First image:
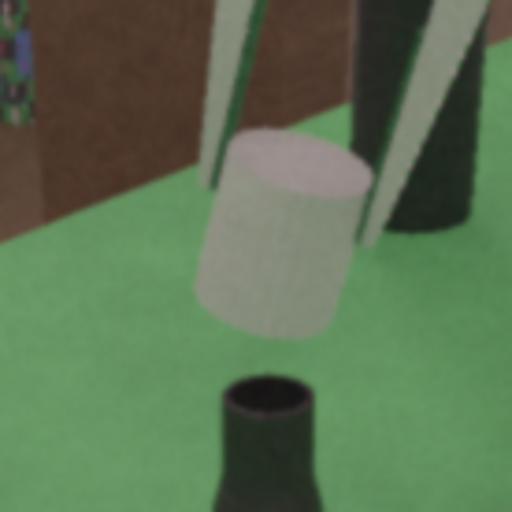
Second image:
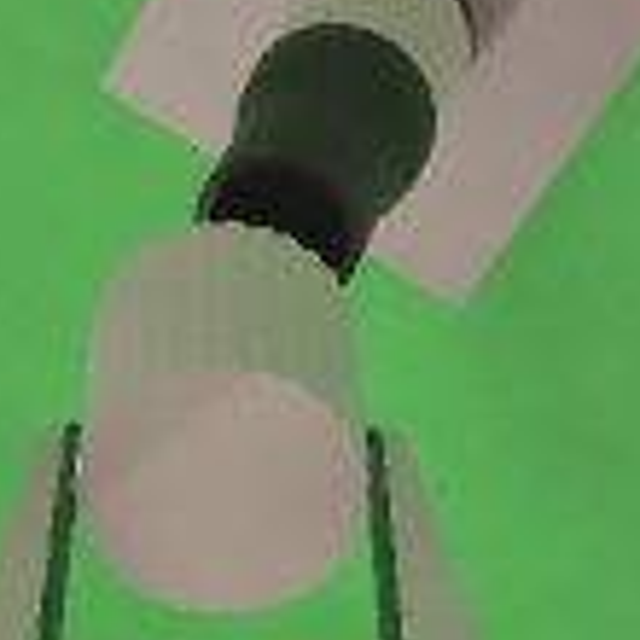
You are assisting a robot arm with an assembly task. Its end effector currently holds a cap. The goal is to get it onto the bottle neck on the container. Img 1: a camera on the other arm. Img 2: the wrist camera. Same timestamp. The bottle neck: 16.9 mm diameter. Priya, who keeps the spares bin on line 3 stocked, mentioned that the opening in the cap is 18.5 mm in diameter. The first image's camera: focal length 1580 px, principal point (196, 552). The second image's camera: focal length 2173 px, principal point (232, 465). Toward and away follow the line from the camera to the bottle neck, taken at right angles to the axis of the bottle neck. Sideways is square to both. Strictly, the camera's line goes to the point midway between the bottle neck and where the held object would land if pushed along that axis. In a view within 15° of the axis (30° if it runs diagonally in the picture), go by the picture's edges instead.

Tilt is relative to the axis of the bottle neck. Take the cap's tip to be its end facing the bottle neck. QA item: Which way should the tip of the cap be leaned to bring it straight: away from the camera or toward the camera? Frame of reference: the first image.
The tip should be leaned 4.0° toward the camera.
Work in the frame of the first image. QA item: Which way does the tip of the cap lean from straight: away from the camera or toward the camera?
The tip leans 4.0° away from the camera.
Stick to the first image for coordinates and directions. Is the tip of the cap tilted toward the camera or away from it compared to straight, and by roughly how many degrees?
Away from the camera, 4.0°
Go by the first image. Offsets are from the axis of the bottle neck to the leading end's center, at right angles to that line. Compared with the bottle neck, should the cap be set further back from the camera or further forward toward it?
Further back
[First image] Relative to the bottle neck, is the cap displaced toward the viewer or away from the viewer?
Toward the viewer
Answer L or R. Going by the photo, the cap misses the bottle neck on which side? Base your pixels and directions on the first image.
L
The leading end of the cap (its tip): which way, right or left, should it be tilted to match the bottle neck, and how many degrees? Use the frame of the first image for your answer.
Right, 13.8°
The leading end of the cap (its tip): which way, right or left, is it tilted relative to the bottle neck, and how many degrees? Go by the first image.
Left, 13.8°
